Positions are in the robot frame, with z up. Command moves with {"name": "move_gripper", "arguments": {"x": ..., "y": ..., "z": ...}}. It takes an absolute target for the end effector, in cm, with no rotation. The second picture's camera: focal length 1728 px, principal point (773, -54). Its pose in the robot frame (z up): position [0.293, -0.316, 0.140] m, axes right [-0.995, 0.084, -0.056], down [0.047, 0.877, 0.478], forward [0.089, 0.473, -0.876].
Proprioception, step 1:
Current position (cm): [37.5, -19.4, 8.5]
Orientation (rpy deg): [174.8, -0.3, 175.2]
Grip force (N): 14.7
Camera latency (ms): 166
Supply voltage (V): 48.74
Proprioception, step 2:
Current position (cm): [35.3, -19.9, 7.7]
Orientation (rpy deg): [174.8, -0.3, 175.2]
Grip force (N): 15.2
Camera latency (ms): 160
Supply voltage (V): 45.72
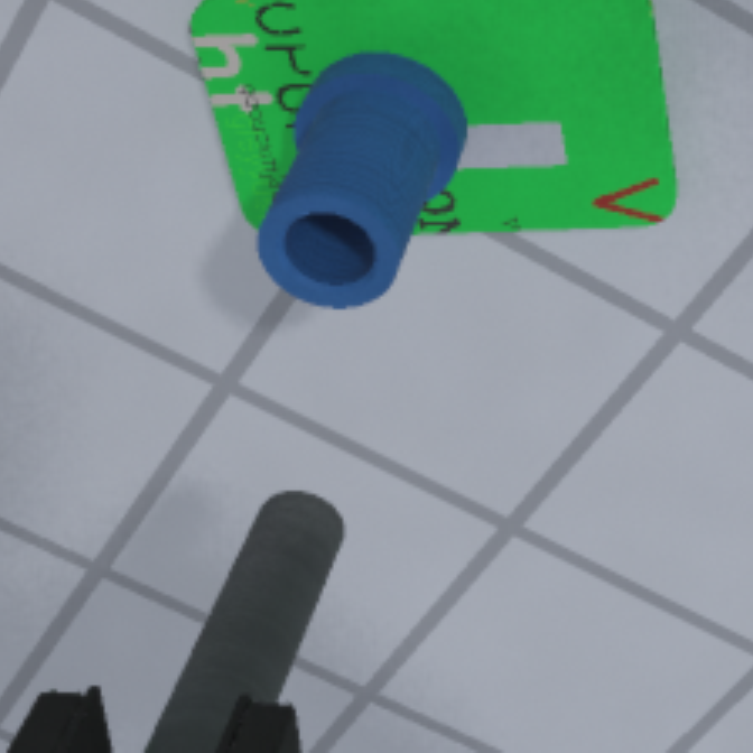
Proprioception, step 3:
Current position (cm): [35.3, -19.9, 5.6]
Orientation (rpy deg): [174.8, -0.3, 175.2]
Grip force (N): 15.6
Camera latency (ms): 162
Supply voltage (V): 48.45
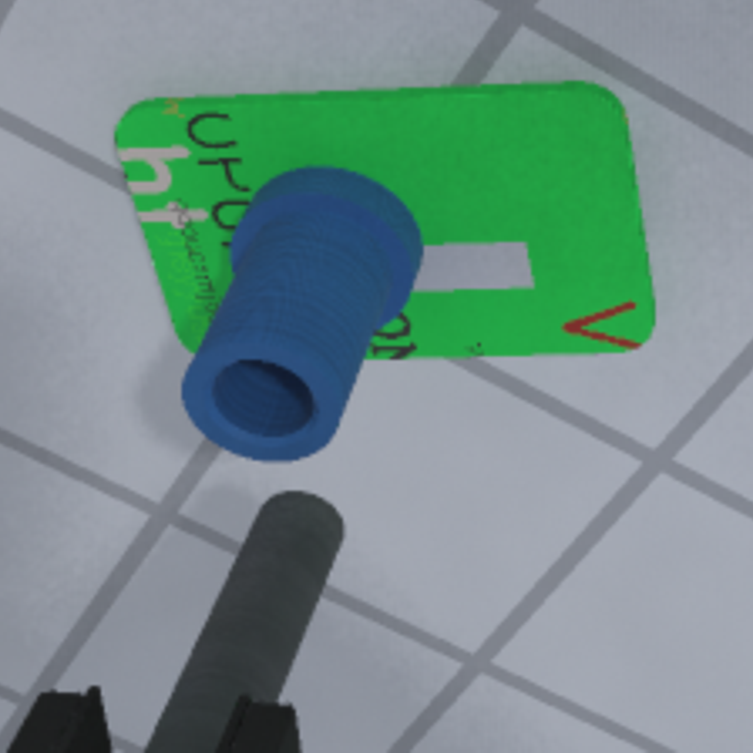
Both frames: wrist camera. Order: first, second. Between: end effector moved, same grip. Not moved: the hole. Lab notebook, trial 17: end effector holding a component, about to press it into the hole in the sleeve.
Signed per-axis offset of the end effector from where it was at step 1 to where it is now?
[-2.2, -0.5, -2.9]

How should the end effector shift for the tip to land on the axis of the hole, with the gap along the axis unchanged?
{"name": "move_gripper", "arguments": {"x": 35.4, "y": -21.3, "z": 5.6}}

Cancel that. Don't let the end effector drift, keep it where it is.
{"name": "move_gripper", "arguments": {"x": 35.3, "y": -19.9, "z": 5.6}}
